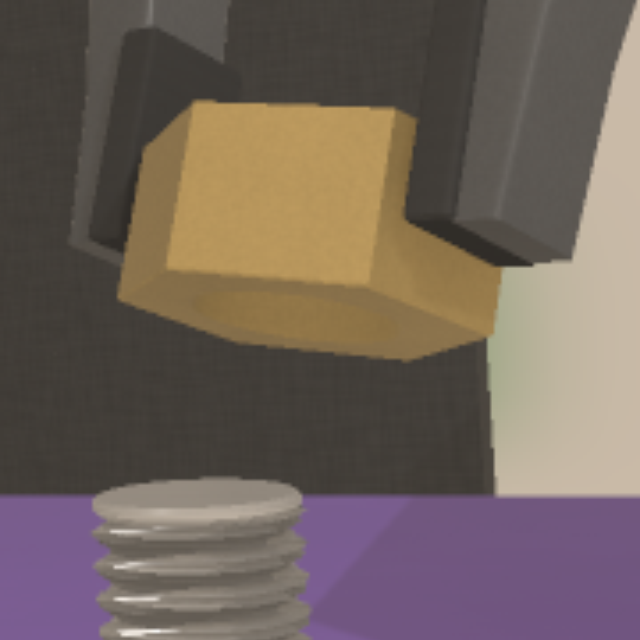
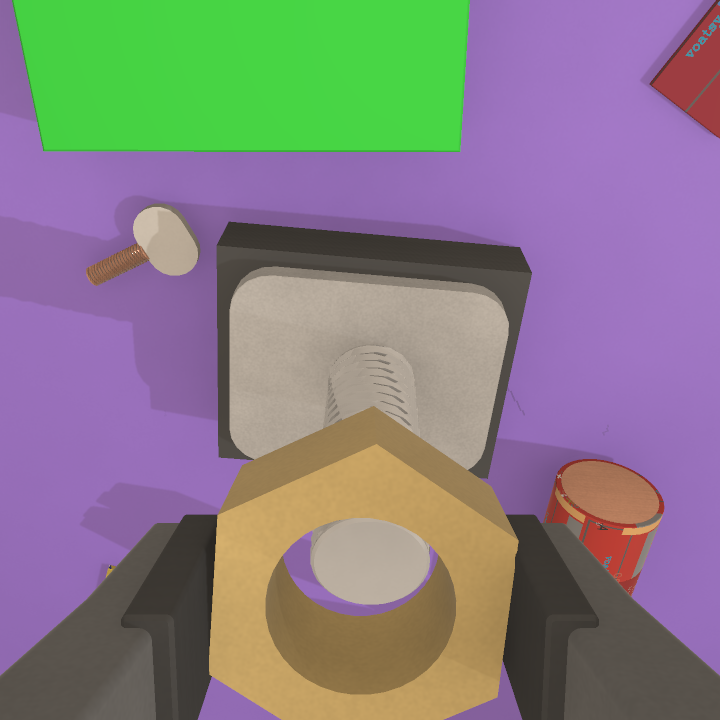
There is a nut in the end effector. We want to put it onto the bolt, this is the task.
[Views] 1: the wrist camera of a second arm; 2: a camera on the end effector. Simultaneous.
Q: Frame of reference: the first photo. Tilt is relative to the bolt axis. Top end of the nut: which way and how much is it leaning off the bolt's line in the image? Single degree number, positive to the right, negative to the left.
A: 12°

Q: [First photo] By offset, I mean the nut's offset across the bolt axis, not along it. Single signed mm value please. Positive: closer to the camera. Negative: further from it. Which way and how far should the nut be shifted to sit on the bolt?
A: 19.0

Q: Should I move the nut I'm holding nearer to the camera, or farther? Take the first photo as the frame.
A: I should move it nearer.

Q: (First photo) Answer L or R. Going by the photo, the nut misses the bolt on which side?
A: R

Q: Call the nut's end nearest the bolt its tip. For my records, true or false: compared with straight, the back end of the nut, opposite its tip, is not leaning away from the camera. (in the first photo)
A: False
